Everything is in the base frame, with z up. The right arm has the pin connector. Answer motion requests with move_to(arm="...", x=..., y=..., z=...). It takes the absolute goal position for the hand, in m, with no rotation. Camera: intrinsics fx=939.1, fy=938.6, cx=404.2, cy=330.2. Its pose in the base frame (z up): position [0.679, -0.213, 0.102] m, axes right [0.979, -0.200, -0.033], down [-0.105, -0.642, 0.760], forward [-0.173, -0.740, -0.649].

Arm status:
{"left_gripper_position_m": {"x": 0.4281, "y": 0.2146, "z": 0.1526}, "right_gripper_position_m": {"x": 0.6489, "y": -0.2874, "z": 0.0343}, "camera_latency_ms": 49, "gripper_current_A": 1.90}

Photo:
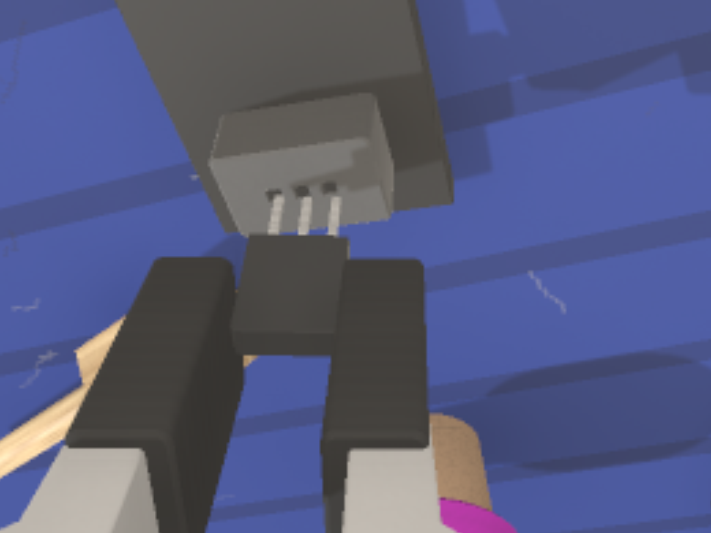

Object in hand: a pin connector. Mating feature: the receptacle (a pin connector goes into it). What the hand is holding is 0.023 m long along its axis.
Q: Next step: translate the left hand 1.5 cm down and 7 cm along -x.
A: move_to(arm="left", x=0.3581, y=0.2146, z=0.1376)

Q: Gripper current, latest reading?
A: 1.90 A

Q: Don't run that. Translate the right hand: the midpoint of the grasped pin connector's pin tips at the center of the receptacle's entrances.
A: move_to(arm="right", x=0.6479, y=-0.2875, z=0.0327)
